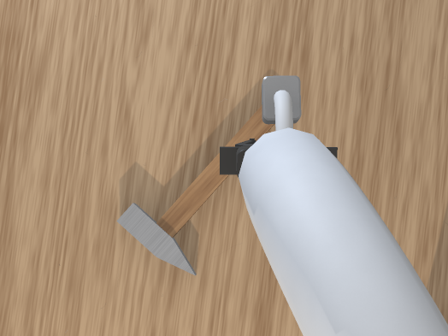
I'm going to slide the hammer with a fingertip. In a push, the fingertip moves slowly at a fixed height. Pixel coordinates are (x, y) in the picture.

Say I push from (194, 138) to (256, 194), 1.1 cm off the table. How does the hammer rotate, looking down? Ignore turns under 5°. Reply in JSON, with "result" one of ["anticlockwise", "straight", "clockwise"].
{"result": "clockwise"}
